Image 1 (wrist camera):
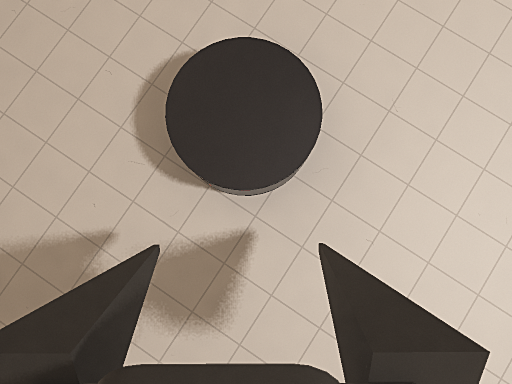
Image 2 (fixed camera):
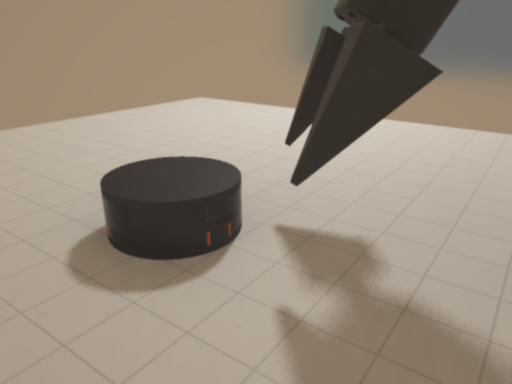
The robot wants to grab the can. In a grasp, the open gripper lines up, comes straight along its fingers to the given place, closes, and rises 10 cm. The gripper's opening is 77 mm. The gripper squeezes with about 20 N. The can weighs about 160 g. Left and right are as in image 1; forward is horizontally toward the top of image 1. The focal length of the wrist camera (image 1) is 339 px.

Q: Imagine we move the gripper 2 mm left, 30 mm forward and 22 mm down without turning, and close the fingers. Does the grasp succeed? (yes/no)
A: no
